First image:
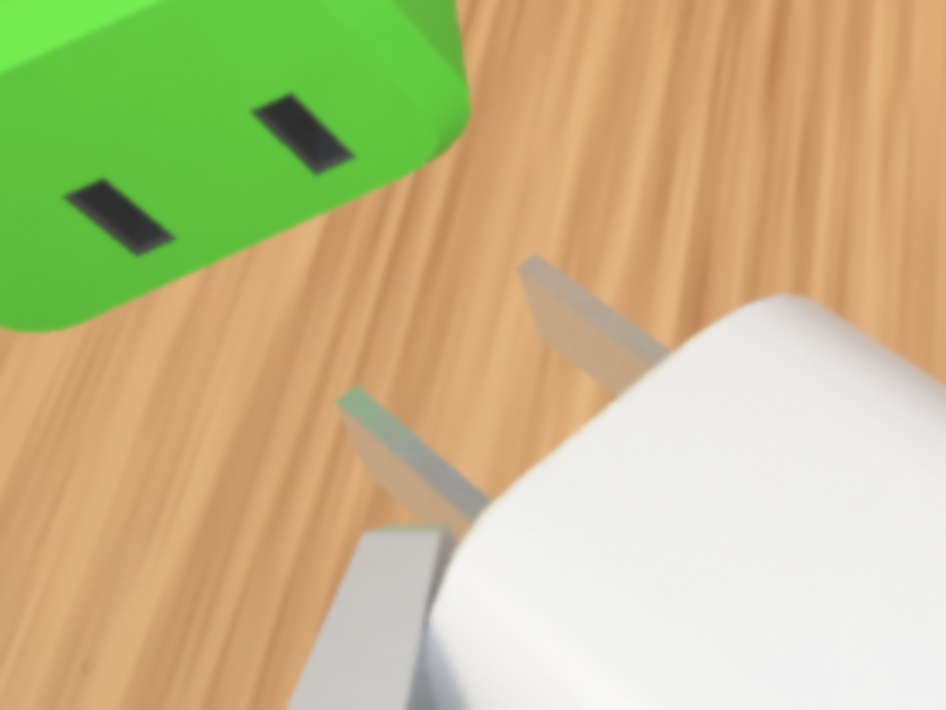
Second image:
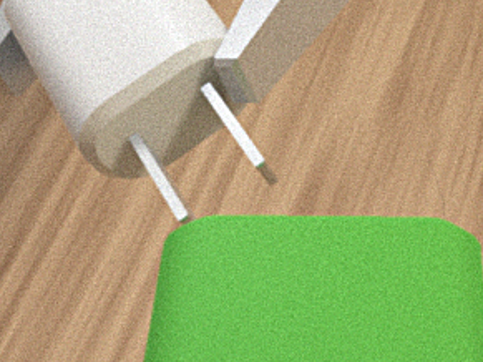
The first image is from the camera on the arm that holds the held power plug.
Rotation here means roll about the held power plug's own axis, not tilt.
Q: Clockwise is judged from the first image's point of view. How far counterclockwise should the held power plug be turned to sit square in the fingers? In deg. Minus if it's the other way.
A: -9

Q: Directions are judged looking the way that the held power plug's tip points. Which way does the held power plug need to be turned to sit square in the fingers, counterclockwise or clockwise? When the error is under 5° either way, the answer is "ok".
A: clockwise
